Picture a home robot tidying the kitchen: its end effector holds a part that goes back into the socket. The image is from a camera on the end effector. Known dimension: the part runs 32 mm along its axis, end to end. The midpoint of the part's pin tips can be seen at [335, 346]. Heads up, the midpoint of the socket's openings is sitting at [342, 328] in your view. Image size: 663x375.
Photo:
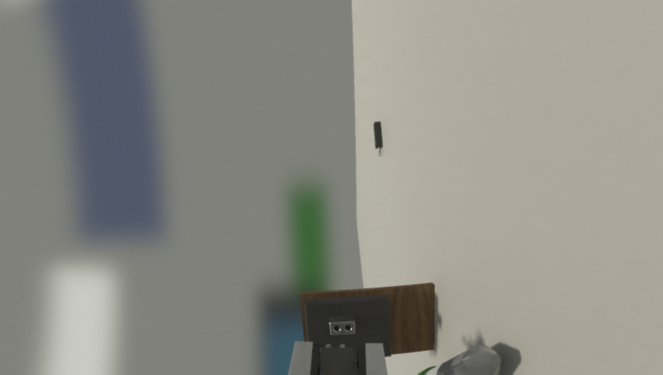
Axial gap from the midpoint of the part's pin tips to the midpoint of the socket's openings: 28.7 mm
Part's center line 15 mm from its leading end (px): [337, 363]
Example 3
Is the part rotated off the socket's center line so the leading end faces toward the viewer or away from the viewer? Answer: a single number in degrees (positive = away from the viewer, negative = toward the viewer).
0
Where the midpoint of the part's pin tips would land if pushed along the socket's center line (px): [335, 321]
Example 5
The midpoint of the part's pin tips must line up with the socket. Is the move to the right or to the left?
Right
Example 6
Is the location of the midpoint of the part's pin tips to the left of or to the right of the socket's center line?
Left
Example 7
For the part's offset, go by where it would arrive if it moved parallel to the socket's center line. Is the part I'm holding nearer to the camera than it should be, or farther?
It's nearer than it should be.
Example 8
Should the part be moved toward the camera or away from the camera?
away from the camera
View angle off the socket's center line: 21°
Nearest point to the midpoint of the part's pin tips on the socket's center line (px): [343, 355]
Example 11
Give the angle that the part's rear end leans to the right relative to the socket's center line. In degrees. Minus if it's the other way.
3
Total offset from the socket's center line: 4.6 mm
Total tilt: 3°
